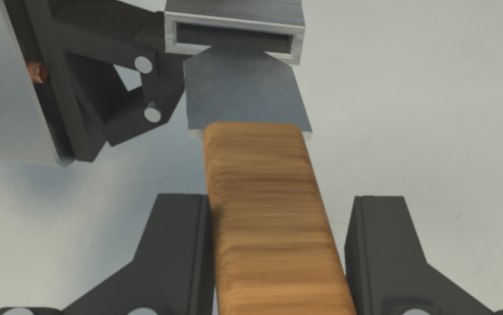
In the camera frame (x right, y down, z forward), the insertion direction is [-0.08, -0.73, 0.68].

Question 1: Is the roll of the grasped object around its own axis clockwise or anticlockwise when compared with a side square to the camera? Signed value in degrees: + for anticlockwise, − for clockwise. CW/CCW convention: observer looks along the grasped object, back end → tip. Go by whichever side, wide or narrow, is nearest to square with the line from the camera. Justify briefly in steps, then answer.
Across its tip, its midline runs from [211, 48] to [258, 51]
Square to the camera, that would run from [212, 53] to [258, 45]
So it's rolled about 14° clockwise
Final answer: -14
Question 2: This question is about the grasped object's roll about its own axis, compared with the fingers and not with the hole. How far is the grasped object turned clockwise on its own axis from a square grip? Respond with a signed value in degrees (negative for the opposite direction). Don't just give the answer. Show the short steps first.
Across its tip, its midline runs from [211, 48] to [258, 51]
Square in the fingers, that would run from [211, 51] to [258, 48]
So it's rolled about 8° clockwise
Final answer: 8
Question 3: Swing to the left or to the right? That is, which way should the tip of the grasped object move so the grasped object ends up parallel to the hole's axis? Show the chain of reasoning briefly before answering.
Tip at [235, 49]
50 mm back along its center line: [264, 199]
If it were straight, that would be at [234, 198]
The difference has a component of 30.5 px to the right
At about 5.93 px/mm, that's 30.5 / 5.93 = 5.1 mm
Its back end leans asin(5.1 / 50) = 6° that way, so its tip points to the left
Final answer: right
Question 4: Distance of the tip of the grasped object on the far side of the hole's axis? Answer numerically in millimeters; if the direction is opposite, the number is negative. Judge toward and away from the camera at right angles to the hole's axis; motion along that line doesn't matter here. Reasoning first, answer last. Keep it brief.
Tip at [235, 49], hole at [235, 40]
Gap along the axis ≈ 0.7 mm
Pushed straight in, it lands at [235, 48]
Its miss has a component of 7.7 px further from the camera
Scale that way ≈ 4.03 px/mm
Offset = 7.7 / 4.03 = 1.9 mm
Final answer: 1.9
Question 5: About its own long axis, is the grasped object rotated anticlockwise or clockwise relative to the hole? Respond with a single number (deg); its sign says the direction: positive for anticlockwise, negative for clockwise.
-1
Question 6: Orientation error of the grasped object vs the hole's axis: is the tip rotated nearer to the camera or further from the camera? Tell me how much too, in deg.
nearer, 1°
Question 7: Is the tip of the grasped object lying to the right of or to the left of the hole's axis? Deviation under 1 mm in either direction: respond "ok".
ok
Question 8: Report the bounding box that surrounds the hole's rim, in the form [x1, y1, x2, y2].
[175, 24, 293, 55]
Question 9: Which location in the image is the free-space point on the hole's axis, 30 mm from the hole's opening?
[234, 116]
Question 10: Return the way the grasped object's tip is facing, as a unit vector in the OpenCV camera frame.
[-0.18, -0.73, 0.66]
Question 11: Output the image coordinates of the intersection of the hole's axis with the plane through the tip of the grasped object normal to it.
[235, 42]
